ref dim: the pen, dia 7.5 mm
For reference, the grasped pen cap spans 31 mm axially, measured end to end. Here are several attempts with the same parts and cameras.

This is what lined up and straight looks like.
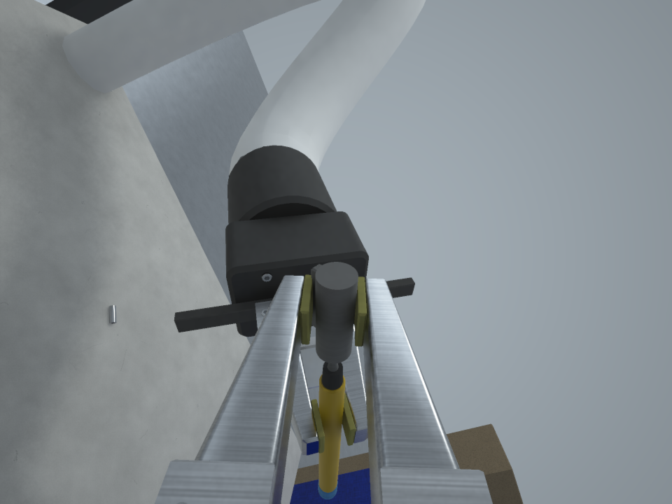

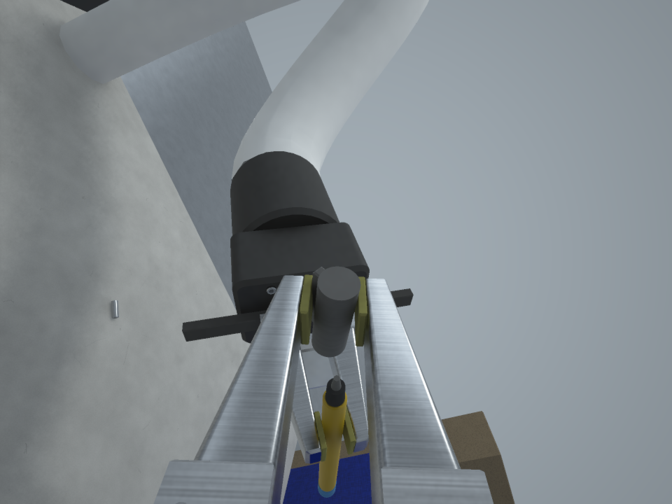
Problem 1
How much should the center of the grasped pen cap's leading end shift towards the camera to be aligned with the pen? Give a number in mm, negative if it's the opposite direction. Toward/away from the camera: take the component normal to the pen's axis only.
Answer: 3
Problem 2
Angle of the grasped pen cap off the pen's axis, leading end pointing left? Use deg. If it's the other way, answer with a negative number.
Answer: 3.5
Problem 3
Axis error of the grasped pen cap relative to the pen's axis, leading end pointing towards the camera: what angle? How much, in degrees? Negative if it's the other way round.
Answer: -7.1
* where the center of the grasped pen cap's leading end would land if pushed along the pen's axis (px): (327,368)

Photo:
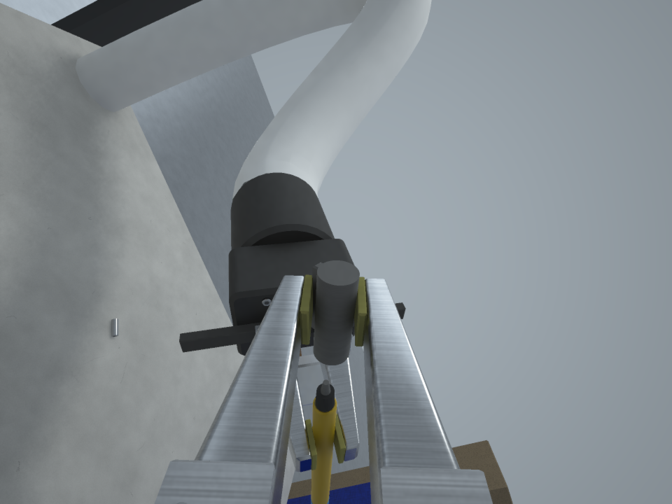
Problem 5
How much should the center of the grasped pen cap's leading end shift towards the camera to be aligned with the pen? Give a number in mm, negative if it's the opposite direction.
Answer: -4
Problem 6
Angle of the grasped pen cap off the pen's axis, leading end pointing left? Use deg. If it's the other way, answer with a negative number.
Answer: 1.2
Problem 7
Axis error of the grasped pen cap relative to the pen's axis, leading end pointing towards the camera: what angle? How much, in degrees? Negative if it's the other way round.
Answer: 2.2
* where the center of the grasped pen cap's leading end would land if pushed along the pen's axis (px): (328,392)

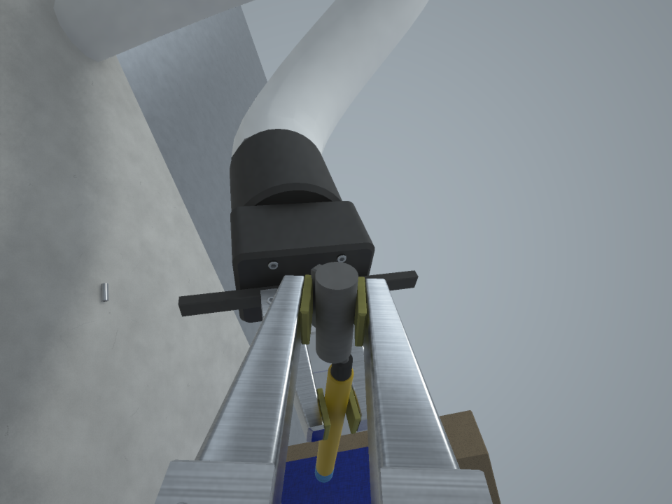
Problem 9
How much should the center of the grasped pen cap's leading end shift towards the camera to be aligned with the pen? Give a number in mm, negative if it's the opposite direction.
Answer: -3
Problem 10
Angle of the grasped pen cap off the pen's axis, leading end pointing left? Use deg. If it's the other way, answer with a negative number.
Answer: -3.4
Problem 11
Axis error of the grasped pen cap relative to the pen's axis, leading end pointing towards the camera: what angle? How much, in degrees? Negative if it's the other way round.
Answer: 2.1
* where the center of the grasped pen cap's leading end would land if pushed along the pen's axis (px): (332,354)

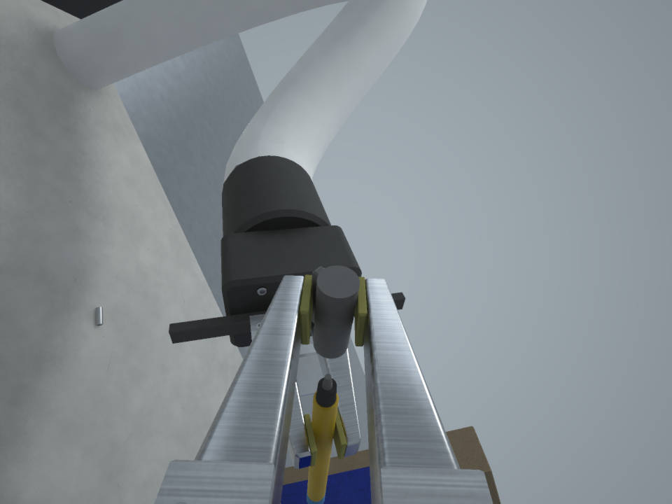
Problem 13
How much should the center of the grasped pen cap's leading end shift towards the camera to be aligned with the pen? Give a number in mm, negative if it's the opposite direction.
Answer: 4
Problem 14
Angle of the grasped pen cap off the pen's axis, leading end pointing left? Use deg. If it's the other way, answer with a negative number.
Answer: 0.8
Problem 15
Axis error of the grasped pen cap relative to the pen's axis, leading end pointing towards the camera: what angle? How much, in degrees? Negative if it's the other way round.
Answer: -7.7
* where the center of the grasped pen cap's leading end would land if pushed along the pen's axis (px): (328,367)
